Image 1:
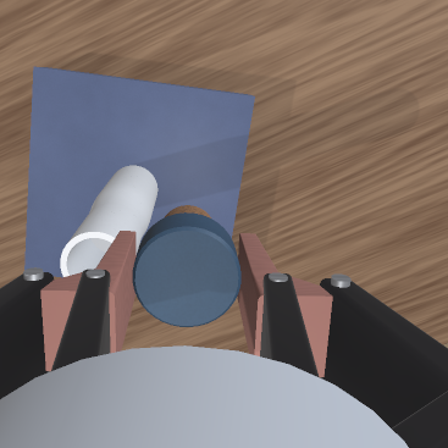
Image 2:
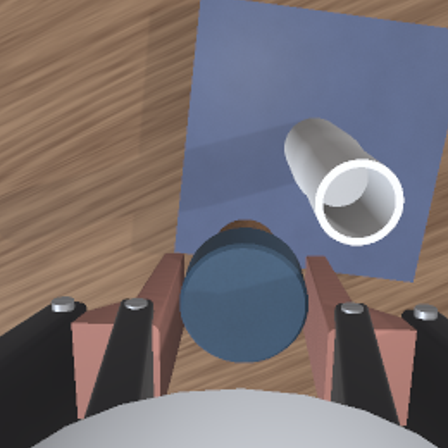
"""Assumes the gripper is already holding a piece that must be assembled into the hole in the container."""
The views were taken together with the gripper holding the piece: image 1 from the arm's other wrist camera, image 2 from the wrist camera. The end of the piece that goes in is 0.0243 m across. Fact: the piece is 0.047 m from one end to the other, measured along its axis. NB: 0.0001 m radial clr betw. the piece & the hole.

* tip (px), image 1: [187, 231]
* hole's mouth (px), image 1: [95, 265]
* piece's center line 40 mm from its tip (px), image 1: [186, 271]
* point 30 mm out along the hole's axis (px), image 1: [79, 297]
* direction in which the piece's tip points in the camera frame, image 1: [0.01, -0.27, 0.96]
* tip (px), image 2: [245, 251]
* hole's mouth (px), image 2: [359, 203]
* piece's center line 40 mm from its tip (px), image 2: [244, 296]
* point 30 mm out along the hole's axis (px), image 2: [378, 227]
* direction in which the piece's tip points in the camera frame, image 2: [0.01, -0.27, 0.96]
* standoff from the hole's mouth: 0.32 cm
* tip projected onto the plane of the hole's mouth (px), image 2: [245, 248]
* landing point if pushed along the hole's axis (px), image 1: [187, 229]
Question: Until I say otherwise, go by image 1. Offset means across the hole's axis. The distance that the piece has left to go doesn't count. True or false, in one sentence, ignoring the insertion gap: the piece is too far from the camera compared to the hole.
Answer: False, it is not too far from the camera.
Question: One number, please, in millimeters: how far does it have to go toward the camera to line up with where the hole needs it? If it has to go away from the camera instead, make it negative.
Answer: -26.2 mm
